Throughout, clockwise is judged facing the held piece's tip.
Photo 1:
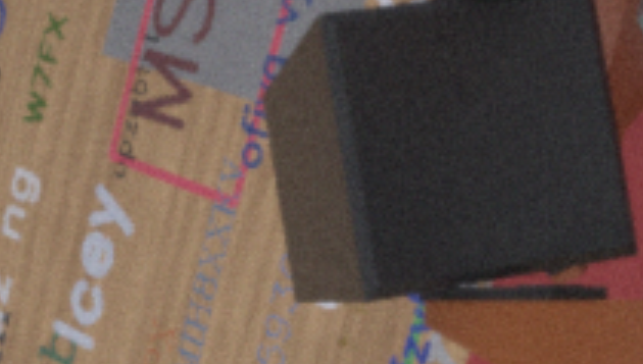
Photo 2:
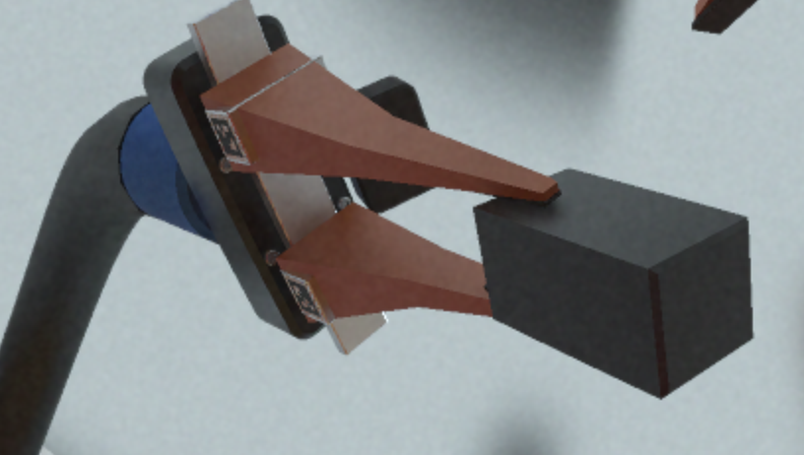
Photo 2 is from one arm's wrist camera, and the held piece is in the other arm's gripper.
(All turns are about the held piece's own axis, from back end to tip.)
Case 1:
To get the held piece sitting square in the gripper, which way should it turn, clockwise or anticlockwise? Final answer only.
anticlockwise
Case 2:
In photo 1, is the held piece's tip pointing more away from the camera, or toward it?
away
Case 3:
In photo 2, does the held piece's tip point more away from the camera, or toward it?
toward
